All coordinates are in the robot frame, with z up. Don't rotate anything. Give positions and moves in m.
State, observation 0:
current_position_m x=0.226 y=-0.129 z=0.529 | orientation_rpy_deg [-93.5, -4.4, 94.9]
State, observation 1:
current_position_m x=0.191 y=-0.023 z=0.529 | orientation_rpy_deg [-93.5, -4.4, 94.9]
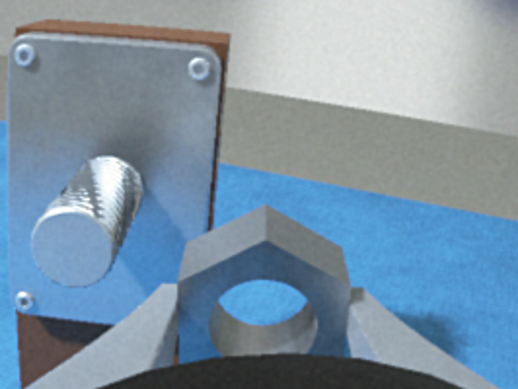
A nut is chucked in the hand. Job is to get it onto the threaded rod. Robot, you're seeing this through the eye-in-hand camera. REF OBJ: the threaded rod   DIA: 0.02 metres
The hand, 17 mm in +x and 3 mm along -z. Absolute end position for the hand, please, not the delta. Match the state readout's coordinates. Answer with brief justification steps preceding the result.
Now at x=0.191 y=-0.023 z=0.529
Move by x=0.017 y=0.000 z=-0.003
x: 0.191 + 0.017 = 0.208
y: -0.023 + 0.000 = -0.023
z: 0.529 - 0.003 = 0.526
Final answer: x=0.208 y=-0.023 z=0.526
